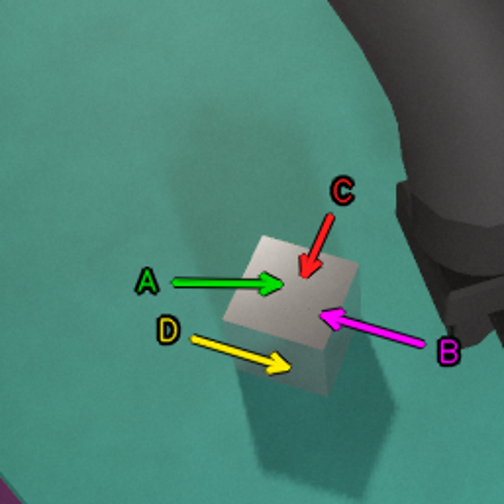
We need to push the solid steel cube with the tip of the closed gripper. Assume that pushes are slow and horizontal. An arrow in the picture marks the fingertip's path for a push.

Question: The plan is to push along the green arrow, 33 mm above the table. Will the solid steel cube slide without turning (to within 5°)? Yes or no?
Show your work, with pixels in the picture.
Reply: The push goes from (175, 282) to (278, 284).
In the picture, it goes mostly right.
The center of mass is at (295, 317).
The push's line passes above the center of mass.
Pushing right, above the center of mass, turns it clockwise.
Answer: No
